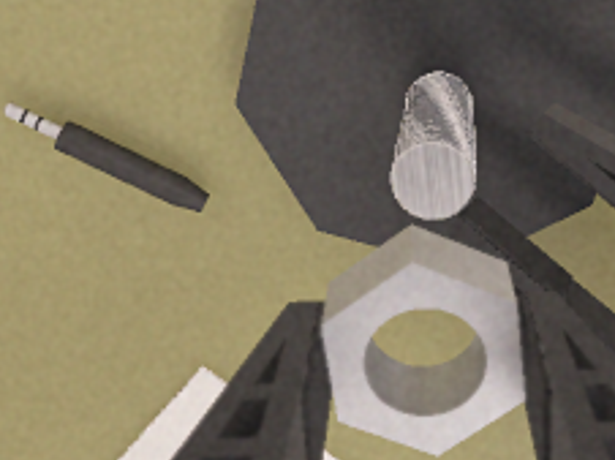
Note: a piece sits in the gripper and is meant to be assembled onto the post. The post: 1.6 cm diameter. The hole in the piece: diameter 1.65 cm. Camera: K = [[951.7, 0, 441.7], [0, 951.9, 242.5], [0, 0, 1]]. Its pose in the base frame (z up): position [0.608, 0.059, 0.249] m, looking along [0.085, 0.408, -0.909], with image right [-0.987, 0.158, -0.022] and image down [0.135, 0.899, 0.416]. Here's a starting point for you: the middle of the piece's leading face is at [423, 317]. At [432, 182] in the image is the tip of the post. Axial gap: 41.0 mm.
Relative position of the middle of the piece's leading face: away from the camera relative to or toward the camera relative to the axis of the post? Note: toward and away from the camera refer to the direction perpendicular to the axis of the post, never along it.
away
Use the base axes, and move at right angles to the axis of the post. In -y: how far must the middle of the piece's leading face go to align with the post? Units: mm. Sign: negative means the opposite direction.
5.4
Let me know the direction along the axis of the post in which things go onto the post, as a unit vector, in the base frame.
[0.00, 0.00, -1.00]
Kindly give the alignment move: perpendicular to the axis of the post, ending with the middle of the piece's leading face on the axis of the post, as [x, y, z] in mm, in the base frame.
[-1.0, -5.4, 0.0]
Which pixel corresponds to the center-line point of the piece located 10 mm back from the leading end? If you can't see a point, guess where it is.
[424, 350]
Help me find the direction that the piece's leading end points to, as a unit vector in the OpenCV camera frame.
[-0.04, -0.38, 0.92]
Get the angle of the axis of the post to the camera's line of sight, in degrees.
21.0
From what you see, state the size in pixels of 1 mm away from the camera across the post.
5.1
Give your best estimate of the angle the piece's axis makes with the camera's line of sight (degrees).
27.0
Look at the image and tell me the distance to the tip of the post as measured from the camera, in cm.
17.5 cm
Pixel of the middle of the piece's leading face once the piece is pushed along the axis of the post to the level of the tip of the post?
[432, 209]
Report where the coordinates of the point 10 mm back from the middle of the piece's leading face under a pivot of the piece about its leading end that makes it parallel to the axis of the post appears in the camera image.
[420, 352]
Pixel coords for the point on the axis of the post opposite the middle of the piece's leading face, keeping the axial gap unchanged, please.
[424, 284]
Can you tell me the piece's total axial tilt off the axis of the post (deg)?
3.9
